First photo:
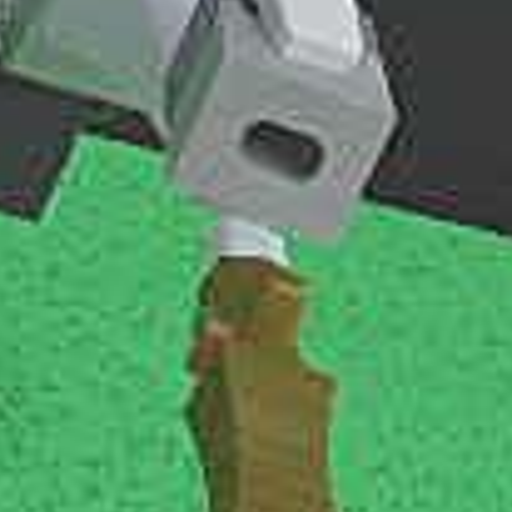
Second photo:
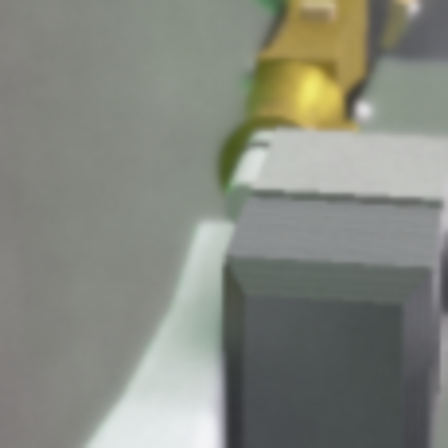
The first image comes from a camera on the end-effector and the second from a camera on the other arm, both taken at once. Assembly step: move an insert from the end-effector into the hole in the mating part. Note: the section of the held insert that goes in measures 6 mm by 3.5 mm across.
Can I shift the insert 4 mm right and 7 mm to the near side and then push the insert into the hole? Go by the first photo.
Yes. It's already straight, so go ahead.

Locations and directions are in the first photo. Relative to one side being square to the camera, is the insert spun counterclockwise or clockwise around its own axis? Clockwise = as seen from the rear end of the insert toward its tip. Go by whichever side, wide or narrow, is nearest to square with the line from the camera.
Clockwise
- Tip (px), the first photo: (245, 241)
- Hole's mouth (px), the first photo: (280, 152)
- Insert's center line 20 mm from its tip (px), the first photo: (256, 366)
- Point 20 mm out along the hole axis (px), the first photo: (296, 270)
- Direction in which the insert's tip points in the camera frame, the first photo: [0.00, -0.38, 0.93]
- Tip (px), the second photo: (249, 223)
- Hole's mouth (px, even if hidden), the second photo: (361, 236)
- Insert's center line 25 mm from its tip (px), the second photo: (295, 109)
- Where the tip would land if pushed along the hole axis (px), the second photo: (247, 226)
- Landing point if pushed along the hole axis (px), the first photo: (244, 238)

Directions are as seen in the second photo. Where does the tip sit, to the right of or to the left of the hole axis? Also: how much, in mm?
8 mm left

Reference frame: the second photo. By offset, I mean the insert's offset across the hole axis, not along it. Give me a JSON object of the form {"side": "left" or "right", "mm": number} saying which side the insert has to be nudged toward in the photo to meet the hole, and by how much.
{"side": "right", "mm": 8}
